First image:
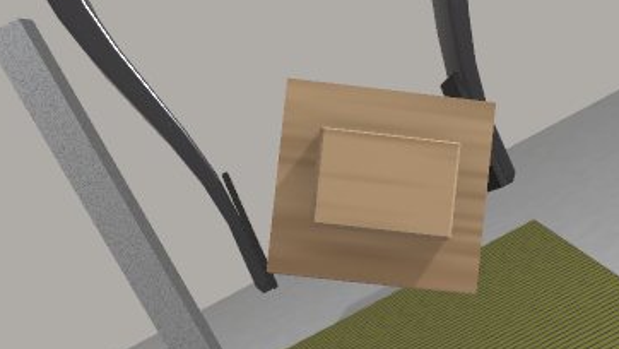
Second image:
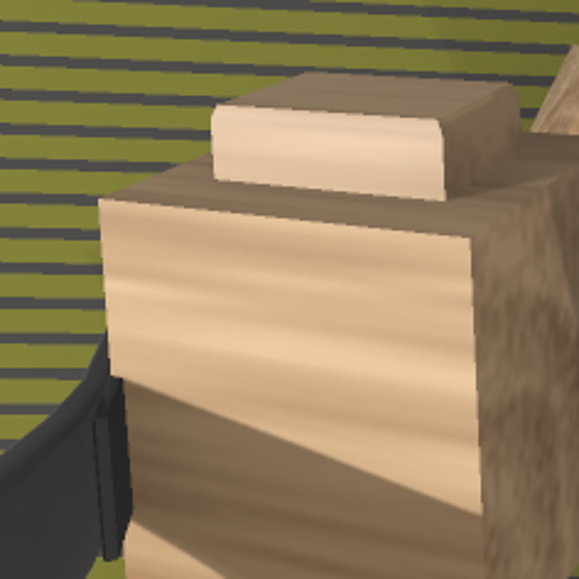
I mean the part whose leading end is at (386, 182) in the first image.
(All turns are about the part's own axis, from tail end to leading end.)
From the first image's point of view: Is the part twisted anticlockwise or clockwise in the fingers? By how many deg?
30° clockwise
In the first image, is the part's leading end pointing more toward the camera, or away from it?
Toward
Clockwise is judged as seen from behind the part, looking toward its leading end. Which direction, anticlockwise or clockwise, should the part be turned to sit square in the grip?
Clockwise
